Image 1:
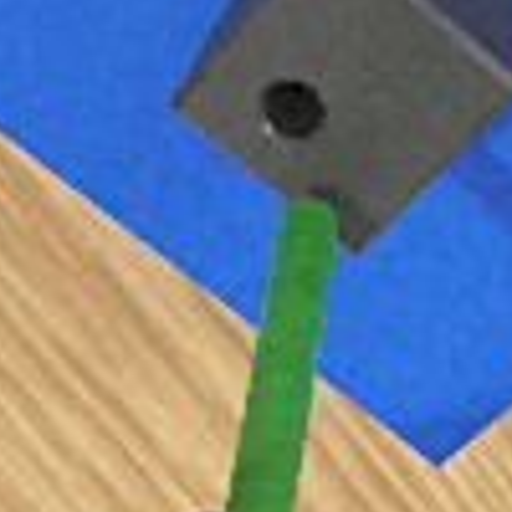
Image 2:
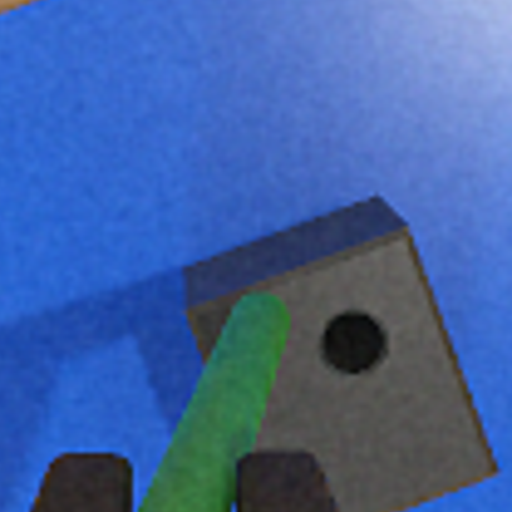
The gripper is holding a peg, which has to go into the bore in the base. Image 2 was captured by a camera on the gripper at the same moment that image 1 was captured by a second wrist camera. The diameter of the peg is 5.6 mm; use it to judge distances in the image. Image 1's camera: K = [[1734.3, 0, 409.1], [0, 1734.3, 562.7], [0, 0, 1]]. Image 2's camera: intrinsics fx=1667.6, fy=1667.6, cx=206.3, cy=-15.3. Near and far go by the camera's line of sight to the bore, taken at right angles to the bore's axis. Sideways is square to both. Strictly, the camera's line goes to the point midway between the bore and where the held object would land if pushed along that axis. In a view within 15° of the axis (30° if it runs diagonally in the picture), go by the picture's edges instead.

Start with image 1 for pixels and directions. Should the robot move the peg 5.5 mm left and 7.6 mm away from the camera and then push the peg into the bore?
Not yet. That move goes the wrong way. Tilt the peg's tail end 8° left and 3° towards the camera, pivoting on its tip. Shift the peg 5.5 mm left and 7.6 mm towards the camera. Then slide it straight in.
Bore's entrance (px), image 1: (292, 112)
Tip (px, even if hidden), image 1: (310, 217)
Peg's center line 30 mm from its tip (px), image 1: (272, 438)
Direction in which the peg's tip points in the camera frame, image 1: [0.07, -0.75, 0.66]
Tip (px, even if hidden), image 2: (261, 319)
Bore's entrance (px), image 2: (353, 343)
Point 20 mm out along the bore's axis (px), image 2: (378, 393)
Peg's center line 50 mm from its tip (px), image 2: (189, 504)
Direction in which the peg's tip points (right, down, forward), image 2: [0.12, -0.04, 0.99]
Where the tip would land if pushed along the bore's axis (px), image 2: (259, 313)
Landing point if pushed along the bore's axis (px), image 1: (317, 201)
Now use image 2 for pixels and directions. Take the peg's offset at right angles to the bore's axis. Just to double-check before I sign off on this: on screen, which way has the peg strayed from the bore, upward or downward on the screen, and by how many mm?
Upward, 2.9 mm
